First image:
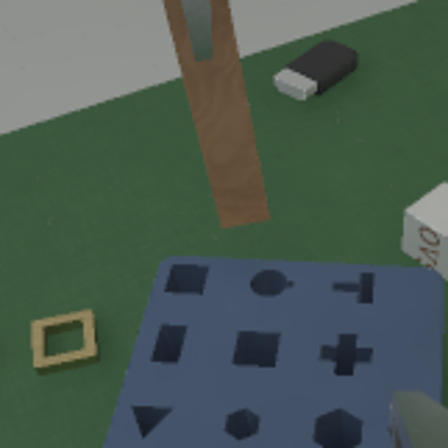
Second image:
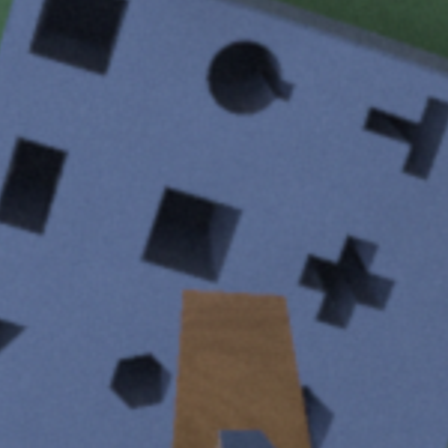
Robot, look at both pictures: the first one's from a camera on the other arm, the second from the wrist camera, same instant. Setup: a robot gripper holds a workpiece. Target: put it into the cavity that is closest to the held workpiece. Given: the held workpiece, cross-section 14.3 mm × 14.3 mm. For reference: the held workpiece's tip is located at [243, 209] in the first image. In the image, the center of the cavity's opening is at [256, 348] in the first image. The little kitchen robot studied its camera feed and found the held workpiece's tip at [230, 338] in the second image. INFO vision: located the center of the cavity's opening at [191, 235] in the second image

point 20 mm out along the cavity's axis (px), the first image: [250, 312]
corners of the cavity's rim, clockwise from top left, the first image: [238, 330], [280, 333], [275, 367], [231, 364]
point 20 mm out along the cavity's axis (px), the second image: [196, 268]
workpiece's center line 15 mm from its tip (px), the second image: [232, 380]
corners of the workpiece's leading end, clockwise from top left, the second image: [187, 292], [279, 298], [272, 382], [182, 377]
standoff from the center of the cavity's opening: 62.3 mm
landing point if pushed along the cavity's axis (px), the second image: [206, 216]
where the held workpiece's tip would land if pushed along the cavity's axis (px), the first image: [262, 339]
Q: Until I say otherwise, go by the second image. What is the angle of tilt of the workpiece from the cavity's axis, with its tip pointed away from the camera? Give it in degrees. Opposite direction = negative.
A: 0.9
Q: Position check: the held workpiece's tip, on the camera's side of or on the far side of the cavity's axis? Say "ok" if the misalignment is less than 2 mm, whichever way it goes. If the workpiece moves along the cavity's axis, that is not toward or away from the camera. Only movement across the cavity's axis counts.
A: camera's side
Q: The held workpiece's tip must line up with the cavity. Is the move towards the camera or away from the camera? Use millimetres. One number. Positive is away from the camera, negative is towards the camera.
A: 3.2
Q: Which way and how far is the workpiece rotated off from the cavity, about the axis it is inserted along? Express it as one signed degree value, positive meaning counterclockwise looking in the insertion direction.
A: +15.1°
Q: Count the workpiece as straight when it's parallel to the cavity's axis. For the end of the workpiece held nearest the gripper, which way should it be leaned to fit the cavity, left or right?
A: right
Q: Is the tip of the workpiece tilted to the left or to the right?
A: The tip is tilted to the right.
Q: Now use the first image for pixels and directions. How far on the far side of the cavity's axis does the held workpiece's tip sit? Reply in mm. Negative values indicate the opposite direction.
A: 3.9
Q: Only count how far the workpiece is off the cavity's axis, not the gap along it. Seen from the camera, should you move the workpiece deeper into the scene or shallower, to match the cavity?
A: Shallower
